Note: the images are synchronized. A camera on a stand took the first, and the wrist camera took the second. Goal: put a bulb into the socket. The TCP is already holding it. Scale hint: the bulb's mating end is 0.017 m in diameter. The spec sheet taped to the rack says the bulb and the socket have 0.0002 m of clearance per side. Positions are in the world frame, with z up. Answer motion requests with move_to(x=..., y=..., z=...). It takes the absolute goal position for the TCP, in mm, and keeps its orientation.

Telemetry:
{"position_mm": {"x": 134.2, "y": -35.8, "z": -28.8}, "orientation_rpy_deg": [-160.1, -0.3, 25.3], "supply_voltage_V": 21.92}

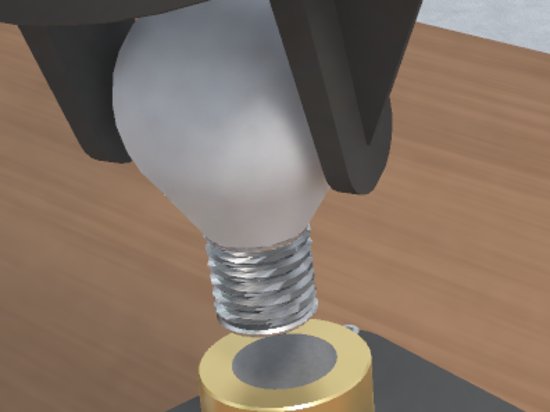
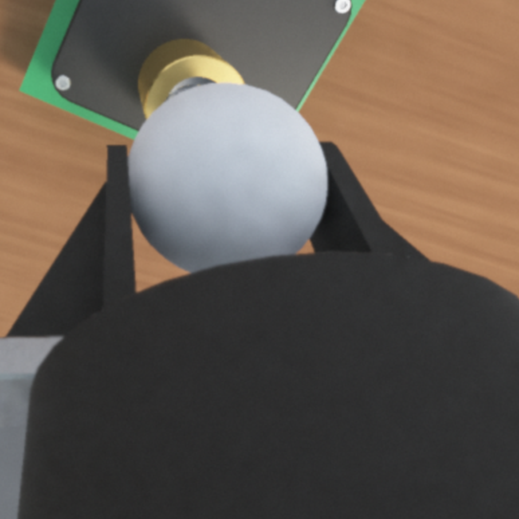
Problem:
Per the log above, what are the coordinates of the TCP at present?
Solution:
{"x": 134.2, "y": -35.8, "z": -28.8}
